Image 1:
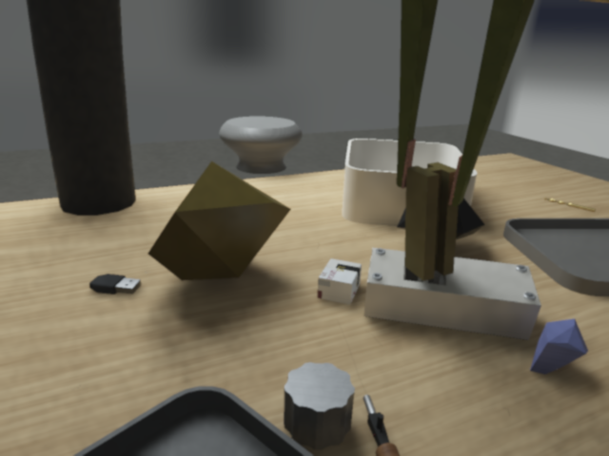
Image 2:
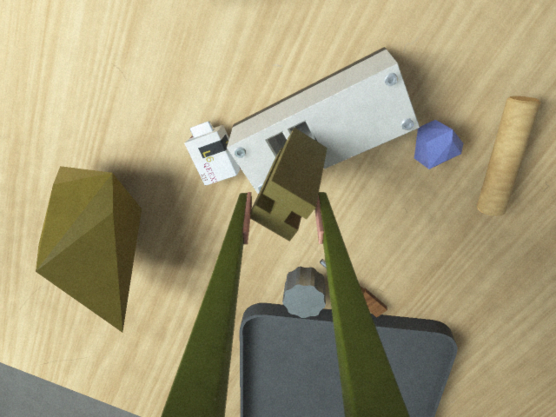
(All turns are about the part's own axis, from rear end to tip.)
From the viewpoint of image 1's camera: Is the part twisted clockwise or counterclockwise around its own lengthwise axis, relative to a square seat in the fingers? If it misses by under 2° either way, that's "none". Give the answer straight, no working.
clockwise
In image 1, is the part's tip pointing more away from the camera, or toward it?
away
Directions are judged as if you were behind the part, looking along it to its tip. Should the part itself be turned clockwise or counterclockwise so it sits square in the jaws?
counterclockwise
